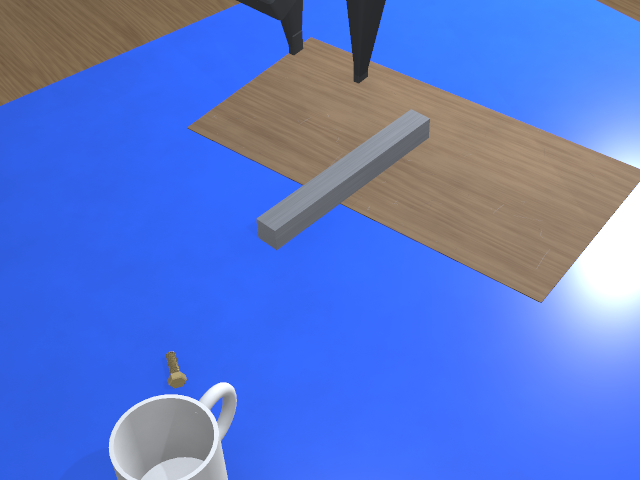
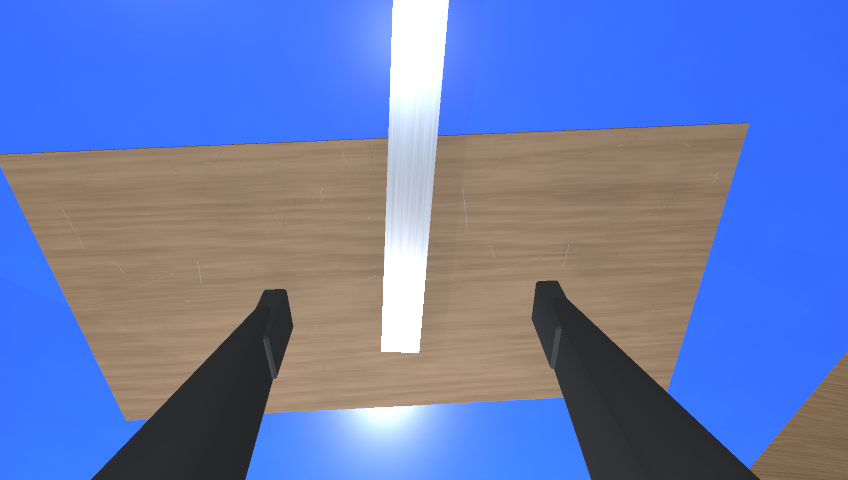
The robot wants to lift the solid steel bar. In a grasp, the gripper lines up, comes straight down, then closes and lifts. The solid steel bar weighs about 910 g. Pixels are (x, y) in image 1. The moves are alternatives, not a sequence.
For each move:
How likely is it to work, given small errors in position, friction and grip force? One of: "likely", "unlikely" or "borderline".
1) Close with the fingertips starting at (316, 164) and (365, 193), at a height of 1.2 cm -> likely
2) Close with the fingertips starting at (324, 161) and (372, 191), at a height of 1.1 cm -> likely
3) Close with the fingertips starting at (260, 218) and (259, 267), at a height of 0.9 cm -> unlikely
